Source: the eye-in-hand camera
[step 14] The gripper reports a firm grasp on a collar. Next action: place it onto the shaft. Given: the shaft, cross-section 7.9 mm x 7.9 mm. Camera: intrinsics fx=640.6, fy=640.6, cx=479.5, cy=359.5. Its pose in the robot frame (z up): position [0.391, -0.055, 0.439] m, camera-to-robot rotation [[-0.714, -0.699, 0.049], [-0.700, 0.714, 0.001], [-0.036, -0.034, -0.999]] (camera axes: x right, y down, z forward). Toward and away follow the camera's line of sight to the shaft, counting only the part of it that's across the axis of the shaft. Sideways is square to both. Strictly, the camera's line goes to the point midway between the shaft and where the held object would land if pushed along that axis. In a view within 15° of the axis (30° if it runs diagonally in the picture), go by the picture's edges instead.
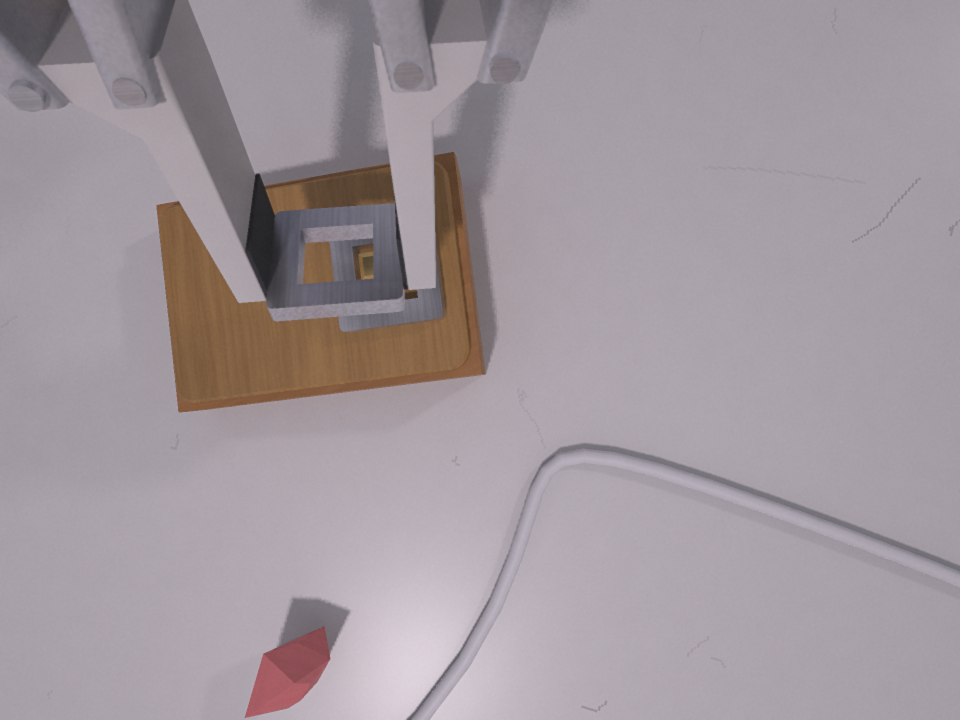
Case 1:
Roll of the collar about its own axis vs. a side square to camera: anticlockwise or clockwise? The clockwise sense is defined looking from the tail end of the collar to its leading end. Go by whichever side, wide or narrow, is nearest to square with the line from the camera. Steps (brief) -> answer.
Across its leading end, its midline runs from [276, 271] to [403, 262]
Square to the camera, that would run from [276, 282] to [401, 252]
So it's rolled about 12° clockwise
Answer: Clockwise

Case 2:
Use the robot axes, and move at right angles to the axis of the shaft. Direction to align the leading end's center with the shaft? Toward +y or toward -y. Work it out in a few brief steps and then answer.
Move toward the bottom of the picture ≈ -3.9 mm, along [-0.31, 0.95, -0.06]
Move further from the camera ≈ -1.1 mm, along [0.95, 0.30, -0.09]
y: -3.9 × 0.95 + -1.1 × 0.3 = -4.0 mm
Answer: -y

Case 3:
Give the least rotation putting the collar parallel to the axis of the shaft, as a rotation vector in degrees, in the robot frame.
[-28, -17, 3]

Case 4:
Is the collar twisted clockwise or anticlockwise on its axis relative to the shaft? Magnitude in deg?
1° anticlockwise

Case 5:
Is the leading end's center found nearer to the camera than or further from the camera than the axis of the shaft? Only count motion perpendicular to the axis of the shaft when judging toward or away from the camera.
Further

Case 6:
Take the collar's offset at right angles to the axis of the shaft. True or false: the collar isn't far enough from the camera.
False

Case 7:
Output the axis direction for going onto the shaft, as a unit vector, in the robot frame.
[-0.07, -0.09, -0.99]

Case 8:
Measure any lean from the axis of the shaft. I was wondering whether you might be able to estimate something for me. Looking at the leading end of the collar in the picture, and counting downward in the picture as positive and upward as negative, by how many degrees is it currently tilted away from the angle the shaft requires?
+32°

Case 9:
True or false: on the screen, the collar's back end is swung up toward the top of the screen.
True

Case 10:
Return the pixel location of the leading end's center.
[340, 266]

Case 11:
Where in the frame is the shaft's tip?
[372, 265]

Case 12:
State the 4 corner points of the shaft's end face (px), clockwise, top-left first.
[362, 257], [380, 254], [382, 273], [364, 276]

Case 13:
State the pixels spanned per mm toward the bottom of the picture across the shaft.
3.8

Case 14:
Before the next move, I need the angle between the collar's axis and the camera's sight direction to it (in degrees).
42

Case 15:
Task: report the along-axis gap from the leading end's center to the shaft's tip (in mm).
16.4

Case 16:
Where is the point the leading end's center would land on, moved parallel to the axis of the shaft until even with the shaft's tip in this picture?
[362, 277]

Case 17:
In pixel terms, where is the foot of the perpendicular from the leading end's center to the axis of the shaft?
[351, 254]
